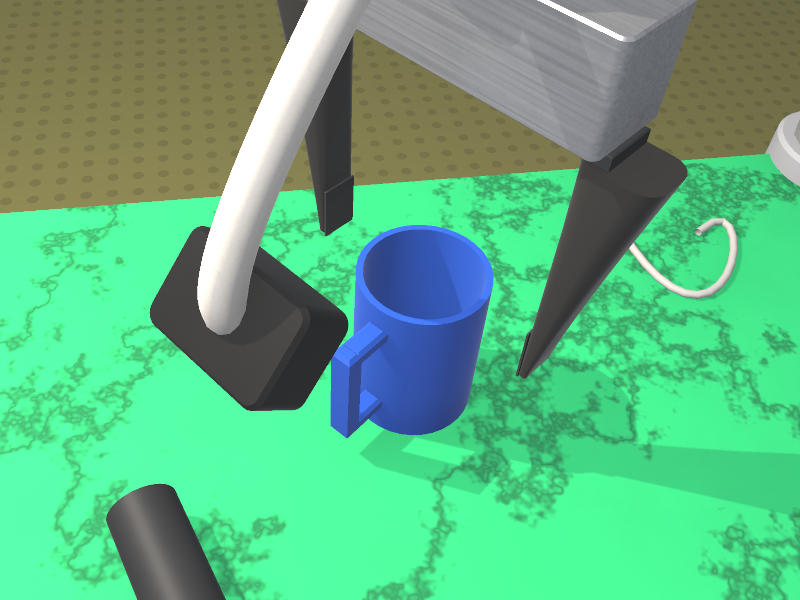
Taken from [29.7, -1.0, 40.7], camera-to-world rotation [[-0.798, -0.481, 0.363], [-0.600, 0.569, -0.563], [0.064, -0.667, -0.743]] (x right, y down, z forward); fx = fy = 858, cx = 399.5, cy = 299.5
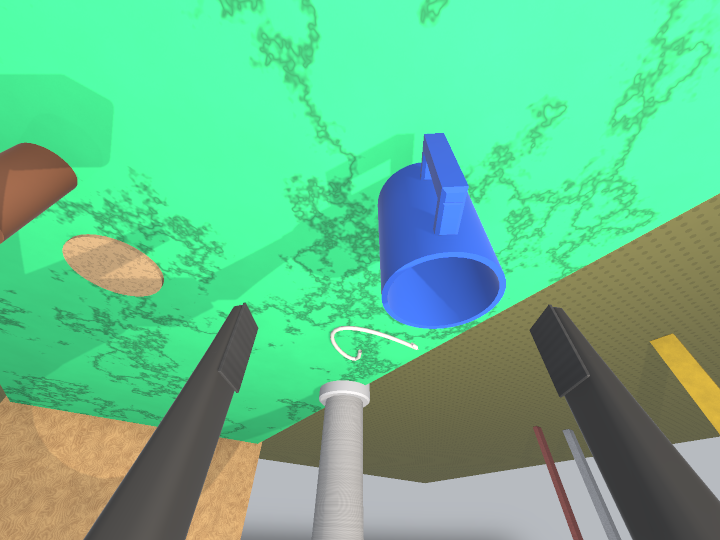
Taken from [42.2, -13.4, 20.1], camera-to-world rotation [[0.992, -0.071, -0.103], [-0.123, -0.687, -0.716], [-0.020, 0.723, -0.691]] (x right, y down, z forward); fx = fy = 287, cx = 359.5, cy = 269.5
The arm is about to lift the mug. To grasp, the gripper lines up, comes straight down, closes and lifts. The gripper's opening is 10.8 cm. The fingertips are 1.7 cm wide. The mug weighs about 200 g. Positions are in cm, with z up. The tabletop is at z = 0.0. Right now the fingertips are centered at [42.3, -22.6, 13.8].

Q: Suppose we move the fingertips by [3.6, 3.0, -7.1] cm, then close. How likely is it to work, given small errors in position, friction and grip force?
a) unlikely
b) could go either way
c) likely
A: a

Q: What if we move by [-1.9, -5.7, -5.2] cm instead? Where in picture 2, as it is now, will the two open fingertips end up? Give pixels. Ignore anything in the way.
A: [281, 300] and [446, 301]

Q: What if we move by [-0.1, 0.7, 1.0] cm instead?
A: [233, 329] and [554, 331]

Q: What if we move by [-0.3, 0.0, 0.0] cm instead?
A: [244, 316] and [528, 318]

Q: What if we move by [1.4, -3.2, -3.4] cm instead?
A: [317, 295] and [520, 296]
